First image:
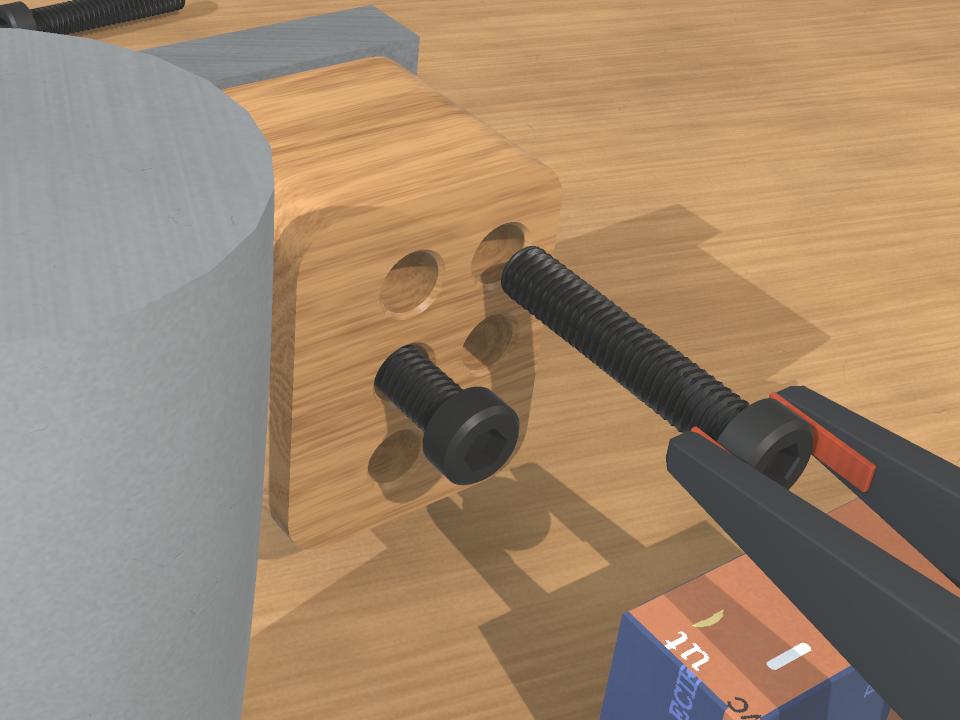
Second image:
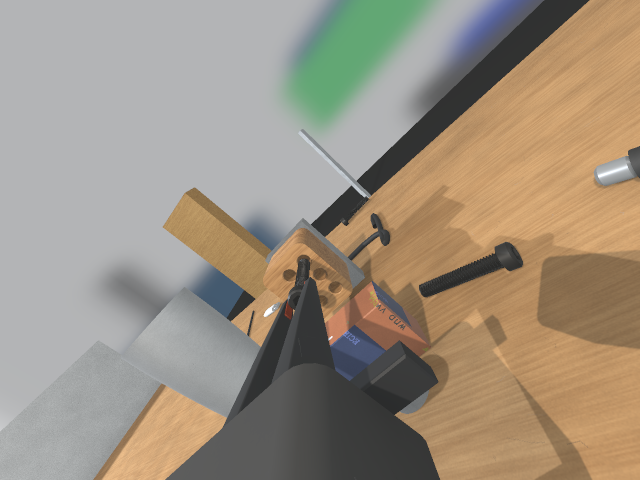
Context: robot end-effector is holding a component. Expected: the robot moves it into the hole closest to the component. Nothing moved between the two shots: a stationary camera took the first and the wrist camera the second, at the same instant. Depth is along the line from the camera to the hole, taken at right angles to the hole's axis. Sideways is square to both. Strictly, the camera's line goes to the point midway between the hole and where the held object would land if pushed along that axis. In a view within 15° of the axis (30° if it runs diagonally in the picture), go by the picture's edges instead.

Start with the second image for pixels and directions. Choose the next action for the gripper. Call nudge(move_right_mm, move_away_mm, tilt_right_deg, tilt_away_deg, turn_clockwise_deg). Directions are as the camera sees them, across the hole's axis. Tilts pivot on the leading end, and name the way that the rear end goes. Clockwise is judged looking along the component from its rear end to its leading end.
nudge(-0.2, 0.4, 0, 0, 0)
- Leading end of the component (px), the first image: (522, 270)
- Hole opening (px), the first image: (501, 256)
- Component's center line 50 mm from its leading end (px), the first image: (730, 430)
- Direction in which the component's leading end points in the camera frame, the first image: [-0.60, -0.51, 0.61]
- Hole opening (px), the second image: (304, 261)
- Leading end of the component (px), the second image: (304, 263)
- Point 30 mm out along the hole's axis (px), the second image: (302, 277)
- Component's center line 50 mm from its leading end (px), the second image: (300, 293)
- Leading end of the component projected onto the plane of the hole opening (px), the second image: (304, 261)
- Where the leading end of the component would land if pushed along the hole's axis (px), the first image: (503, 255)
